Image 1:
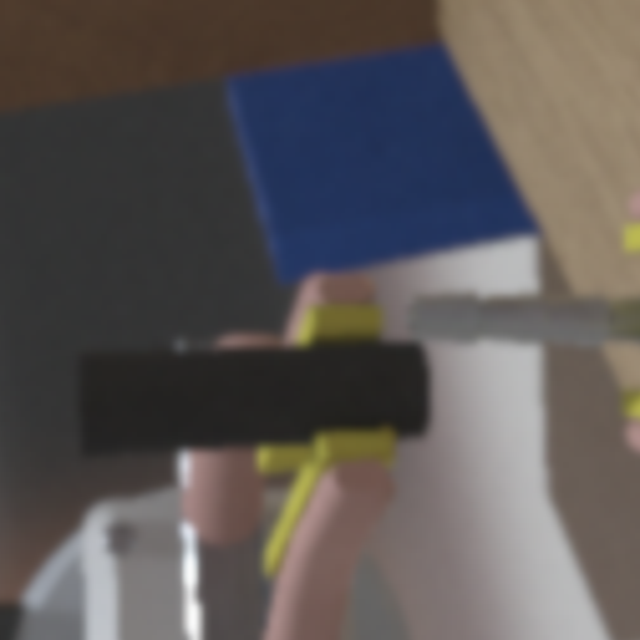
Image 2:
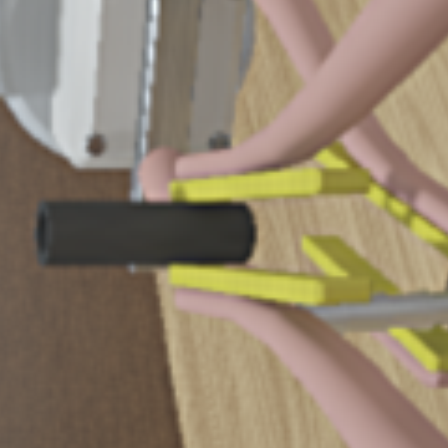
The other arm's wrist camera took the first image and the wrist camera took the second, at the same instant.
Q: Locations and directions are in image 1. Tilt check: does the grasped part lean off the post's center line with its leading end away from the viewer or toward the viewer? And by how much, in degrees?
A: 1.1 degrees away
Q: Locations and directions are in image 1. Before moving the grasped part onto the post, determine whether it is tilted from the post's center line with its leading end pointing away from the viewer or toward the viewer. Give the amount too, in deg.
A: 1.1 degrees away
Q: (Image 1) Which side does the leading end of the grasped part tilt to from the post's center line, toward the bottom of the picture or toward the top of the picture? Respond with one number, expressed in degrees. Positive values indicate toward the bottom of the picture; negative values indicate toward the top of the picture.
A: -2.4
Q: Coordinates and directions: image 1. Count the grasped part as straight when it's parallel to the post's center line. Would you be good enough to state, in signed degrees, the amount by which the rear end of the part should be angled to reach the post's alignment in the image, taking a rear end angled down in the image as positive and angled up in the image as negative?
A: -2.4°
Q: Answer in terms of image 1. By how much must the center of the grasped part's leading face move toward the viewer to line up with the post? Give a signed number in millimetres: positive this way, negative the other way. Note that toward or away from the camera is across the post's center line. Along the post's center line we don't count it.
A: -12.7
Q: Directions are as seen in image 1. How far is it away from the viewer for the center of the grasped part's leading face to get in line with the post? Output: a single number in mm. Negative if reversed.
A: 12.7
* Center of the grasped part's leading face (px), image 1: [422, 389]
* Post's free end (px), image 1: [411, 317]
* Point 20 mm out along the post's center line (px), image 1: [166, 315]
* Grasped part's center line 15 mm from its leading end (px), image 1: [222, 398]
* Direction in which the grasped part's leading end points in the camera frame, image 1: [0.95, -0.03, 0.33]
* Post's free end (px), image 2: [295, 319]
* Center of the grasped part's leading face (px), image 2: [245, 233]
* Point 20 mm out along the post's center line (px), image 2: [126, 331]
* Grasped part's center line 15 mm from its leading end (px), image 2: [126, 233]
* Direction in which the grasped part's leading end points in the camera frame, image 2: [0.95, 0.01, 0.32]
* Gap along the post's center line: 1.3 mm
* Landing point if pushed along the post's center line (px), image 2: [255, 232]
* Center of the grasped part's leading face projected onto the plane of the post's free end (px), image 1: [440, 389]
